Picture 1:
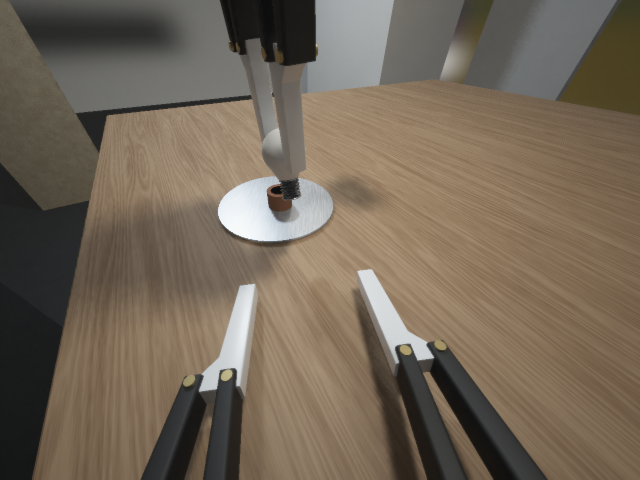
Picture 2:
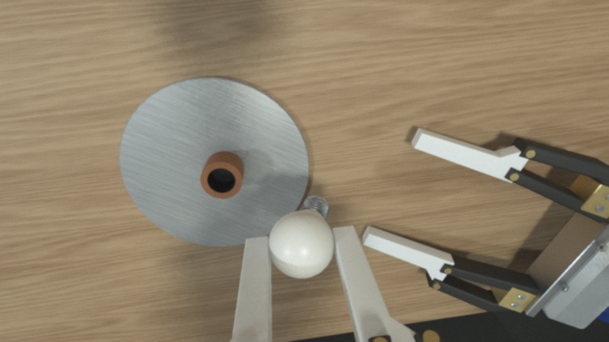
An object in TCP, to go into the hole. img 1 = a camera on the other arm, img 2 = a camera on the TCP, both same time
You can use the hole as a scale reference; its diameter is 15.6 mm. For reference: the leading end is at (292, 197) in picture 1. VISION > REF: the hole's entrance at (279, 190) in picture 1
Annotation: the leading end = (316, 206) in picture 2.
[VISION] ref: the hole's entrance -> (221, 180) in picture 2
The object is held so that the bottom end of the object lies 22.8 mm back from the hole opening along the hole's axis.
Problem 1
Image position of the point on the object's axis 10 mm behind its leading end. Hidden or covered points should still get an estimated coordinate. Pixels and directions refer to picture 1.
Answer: (289, 183)
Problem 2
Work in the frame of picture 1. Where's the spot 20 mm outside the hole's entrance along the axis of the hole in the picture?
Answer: (277, 170)
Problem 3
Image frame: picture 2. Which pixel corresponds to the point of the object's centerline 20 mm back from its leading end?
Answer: (307, 229)
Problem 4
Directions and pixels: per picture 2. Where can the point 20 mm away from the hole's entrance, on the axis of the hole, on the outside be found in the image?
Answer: (216, 198)
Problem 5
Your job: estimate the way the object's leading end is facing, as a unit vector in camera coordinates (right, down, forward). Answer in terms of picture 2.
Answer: [0.24, -0.43, 0.87]
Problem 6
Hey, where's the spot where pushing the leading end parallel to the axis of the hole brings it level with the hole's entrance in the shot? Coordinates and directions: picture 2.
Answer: (311, 186)
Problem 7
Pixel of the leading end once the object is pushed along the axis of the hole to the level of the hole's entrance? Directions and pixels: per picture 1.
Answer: (293, 223)
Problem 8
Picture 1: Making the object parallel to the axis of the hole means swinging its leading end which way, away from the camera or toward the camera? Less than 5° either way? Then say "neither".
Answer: Away
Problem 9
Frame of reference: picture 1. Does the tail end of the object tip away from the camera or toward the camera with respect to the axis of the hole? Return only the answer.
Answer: Away
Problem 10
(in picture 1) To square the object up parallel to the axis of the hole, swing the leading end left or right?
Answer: Left
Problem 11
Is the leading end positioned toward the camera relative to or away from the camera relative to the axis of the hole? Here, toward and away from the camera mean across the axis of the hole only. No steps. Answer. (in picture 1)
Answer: Toward
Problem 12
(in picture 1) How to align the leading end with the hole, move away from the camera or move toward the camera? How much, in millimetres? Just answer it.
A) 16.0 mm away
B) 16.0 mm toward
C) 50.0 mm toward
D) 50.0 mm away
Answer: D
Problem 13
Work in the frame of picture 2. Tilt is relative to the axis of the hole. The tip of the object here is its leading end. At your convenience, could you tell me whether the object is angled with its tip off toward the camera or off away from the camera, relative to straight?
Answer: Toward
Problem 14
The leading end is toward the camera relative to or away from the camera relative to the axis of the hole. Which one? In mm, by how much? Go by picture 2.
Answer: 2.2 mm away
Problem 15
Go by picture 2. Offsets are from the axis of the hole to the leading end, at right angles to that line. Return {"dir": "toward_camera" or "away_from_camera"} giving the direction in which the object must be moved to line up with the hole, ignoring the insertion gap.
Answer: {"dir": "toward_camera"}
